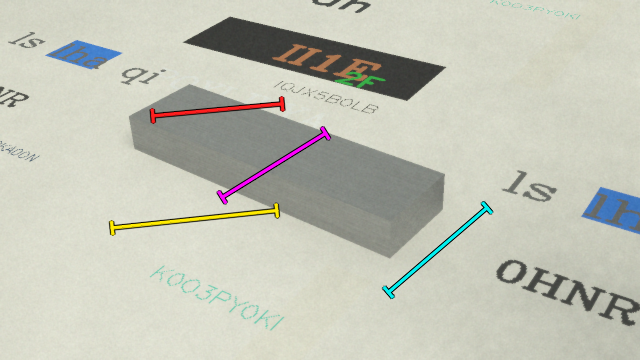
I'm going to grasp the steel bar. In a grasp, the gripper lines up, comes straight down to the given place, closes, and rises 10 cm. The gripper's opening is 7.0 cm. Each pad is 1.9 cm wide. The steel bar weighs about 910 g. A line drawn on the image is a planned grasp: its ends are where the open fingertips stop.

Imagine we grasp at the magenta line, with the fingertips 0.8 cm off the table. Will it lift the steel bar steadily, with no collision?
Yes.
